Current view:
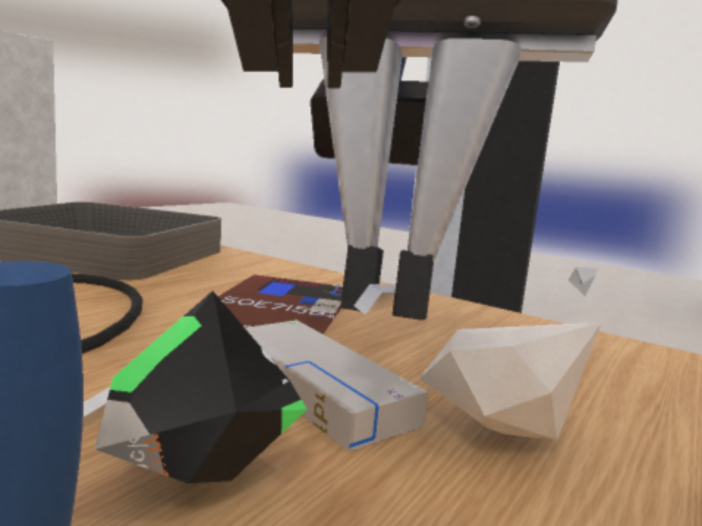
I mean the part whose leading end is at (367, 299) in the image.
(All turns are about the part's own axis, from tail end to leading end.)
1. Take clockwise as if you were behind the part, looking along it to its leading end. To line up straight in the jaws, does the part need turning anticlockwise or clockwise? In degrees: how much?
clockwise, 29 degrees

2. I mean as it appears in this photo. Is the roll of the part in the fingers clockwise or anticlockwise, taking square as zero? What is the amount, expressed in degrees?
clockwise, 29 degrees

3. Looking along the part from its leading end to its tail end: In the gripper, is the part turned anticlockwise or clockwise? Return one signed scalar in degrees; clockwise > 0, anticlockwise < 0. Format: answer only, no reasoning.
29

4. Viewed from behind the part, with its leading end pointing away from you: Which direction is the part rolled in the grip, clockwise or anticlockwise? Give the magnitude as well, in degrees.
anticlockwise, 29 degrees
